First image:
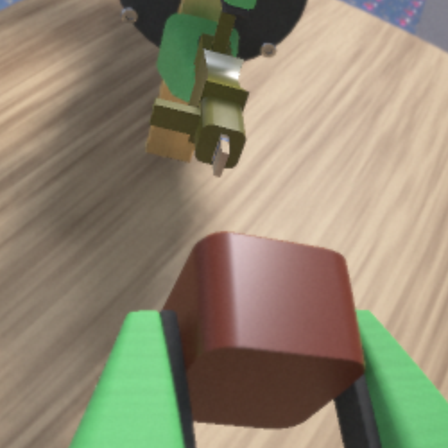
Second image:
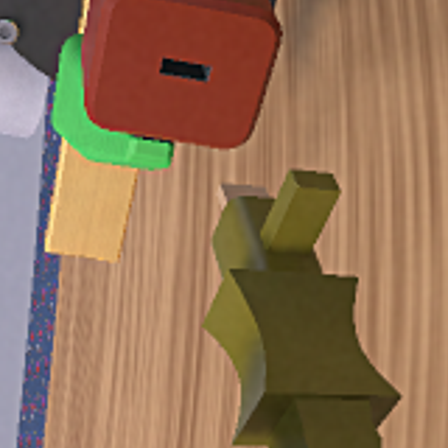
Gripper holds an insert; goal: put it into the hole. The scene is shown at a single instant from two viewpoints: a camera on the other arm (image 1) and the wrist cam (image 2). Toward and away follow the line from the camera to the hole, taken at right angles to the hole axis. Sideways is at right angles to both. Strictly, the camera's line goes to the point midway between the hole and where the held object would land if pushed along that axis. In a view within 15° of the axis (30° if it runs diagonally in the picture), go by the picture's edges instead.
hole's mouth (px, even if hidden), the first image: [245, 284]
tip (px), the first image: [221, 165]
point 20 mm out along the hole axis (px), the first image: [232, 176]
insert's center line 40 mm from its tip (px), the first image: [212, 59]
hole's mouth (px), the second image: [185, 70]
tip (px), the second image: [241, 189]
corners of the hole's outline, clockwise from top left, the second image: [163, 58], [210, 67], [206, 81], [160, 73]
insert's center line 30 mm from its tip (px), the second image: [321, 436]
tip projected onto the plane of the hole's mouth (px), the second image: [209, 72]
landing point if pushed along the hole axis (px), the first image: [235, 295]
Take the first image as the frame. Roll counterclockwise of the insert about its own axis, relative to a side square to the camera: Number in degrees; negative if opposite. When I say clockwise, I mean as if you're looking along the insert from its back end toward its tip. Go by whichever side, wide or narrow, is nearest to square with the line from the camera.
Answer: 19
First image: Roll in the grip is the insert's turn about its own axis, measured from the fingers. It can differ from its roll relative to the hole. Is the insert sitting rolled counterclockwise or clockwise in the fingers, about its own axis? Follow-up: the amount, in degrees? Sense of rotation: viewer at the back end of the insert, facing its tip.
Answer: 0°
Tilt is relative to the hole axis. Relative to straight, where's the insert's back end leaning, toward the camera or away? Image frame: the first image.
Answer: It's leaning away from the camera.
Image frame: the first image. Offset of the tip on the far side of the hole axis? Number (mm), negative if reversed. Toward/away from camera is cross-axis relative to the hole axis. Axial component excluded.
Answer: 2.7
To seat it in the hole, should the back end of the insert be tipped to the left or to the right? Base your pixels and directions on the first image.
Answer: left
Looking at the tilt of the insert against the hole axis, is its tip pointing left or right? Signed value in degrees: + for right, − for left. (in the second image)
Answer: -5
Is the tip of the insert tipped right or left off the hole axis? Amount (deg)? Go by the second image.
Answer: left, 5°
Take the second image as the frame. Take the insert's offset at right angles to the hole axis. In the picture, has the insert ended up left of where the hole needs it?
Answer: No
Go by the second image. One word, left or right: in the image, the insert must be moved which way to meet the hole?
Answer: left
